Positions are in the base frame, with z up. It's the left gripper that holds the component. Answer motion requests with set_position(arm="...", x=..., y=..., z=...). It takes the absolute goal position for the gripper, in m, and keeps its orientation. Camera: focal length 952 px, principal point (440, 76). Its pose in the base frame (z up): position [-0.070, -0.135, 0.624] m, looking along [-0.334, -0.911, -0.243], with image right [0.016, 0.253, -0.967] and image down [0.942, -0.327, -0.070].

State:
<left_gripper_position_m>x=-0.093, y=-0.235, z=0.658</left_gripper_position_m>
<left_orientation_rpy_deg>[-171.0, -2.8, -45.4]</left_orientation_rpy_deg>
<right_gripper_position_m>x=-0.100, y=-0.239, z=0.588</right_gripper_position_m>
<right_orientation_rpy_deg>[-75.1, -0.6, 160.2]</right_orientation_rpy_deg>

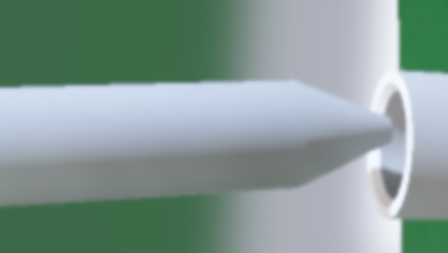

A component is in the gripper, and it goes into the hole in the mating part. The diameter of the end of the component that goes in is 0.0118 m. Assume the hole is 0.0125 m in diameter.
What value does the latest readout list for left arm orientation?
[-171.0, -2.8, -45.4]
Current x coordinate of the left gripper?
-0.093 m
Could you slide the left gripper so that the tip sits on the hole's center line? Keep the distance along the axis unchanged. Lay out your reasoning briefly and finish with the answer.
Now at x=-0.093, y=-0.235, z=0.658
Move by x=0.001, y=-0.002, z=0.000
x: -0.093 + 0.001 = -0.092
y: -0.235 - 0.002 = -0.237
z: 0.658 + 0.000 = 0.658
Final answer: set_position(arm="left", x=-0.092, y=-0.237, z=0.658)
